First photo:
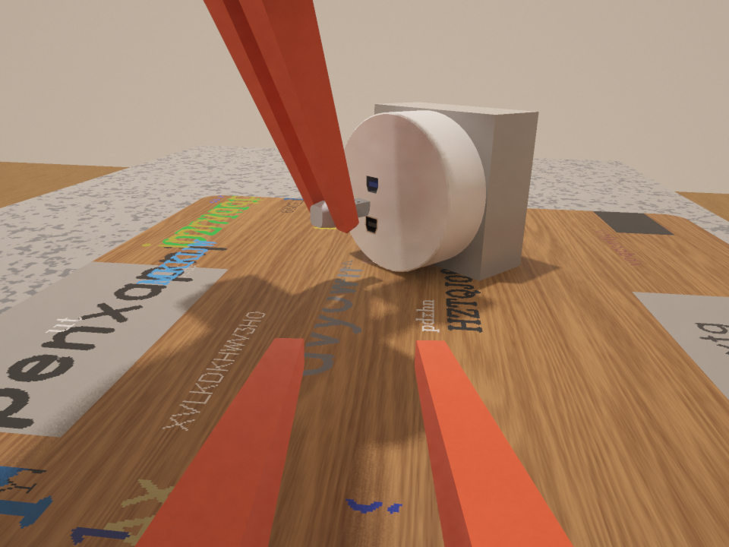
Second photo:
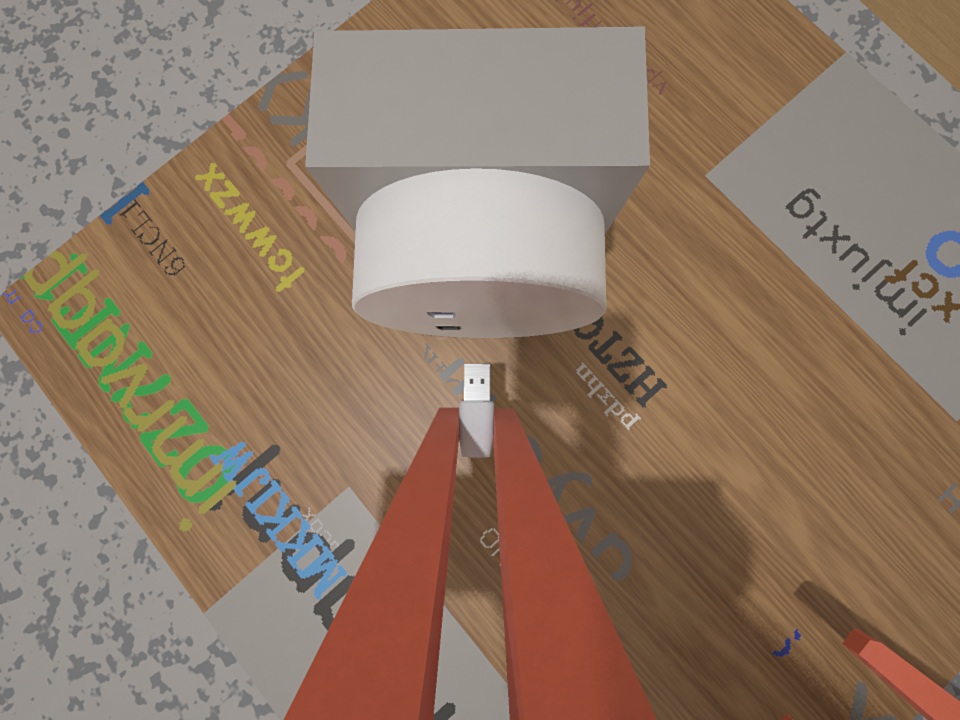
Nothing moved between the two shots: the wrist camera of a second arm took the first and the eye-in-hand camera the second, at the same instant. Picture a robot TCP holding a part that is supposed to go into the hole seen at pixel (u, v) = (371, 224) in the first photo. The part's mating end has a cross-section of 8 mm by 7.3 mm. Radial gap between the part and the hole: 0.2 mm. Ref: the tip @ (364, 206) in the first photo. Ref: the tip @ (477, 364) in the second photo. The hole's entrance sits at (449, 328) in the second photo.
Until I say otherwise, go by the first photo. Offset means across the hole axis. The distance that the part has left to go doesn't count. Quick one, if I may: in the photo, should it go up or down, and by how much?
Down, 9.4 mm
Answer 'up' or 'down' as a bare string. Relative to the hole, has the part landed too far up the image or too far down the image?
up
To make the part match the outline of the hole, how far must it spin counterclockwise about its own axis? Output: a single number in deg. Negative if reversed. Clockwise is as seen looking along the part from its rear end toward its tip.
2
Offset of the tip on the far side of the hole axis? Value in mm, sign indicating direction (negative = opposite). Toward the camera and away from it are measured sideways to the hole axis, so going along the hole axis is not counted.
-15.0
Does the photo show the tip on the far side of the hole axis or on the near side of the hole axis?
near side
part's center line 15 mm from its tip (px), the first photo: (340, 211)
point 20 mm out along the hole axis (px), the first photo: (341, 231)
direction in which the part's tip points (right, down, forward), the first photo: [0.75, -0.22, 0.63]
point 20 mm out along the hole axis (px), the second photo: (447, 382)
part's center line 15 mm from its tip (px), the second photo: (476, 410)
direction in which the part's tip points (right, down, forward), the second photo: [0.01, -0.99, 0.12]
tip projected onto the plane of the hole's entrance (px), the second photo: (477, 320)
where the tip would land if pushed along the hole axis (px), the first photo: (386, 202)
